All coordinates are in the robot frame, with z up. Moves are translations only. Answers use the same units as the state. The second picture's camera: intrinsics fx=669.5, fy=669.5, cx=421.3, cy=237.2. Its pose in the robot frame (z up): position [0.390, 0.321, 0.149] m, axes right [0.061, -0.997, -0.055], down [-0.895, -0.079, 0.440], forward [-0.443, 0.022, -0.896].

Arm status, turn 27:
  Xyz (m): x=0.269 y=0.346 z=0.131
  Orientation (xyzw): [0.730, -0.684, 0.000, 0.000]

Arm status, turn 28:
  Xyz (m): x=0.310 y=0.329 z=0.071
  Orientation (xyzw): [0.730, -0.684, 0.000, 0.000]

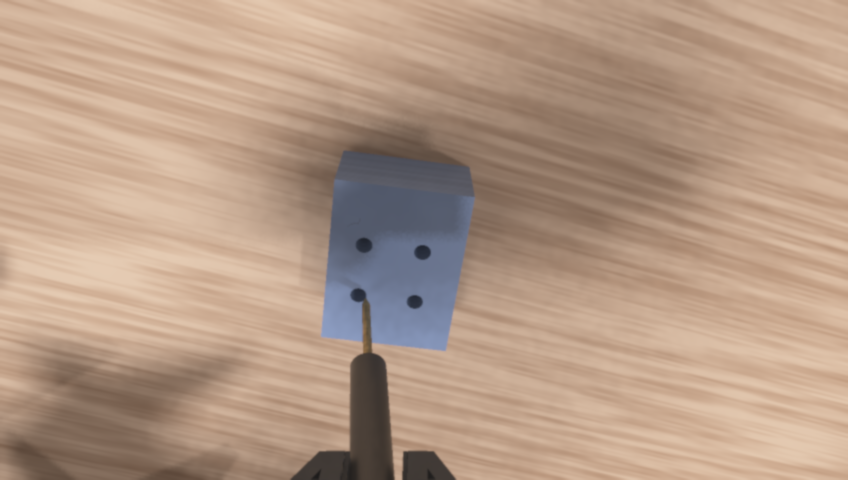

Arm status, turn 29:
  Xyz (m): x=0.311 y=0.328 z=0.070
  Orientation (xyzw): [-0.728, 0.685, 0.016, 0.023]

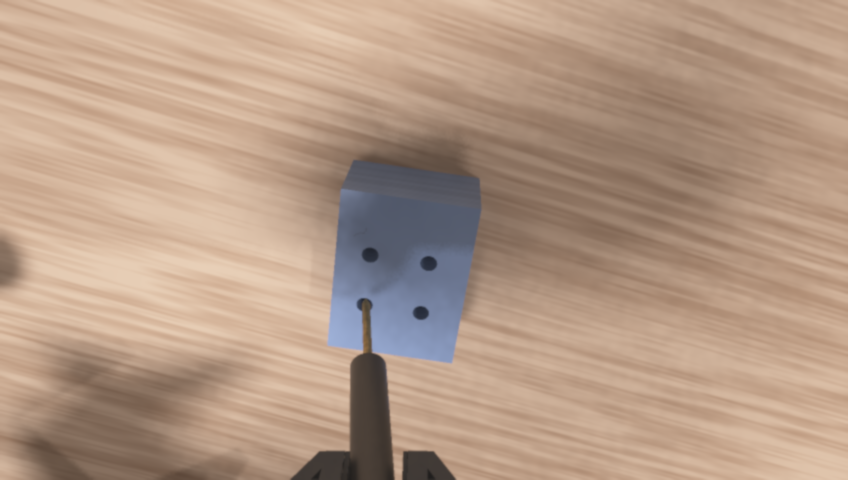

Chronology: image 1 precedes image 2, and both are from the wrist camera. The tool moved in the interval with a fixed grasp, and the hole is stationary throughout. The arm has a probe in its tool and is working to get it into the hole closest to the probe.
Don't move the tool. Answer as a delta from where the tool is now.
x=0.000 y=0.000 z=0.000

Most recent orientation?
[-0.728, 0.685, 0.016, 0.023]

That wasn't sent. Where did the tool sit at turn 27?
x=0.269 y=0.346 z=0.131

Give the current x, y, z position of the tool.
x=0.311 y=0.328 z=0.070
